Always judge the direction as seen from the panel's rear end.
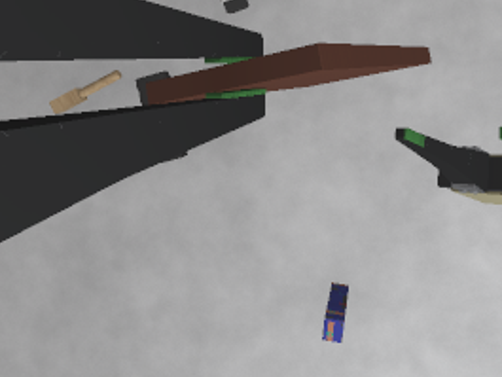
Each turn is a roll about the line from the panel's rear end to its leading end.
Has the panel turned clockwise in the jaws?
no

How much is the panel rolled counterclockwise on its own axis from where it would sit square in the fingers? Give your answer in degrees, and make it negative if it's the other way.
9
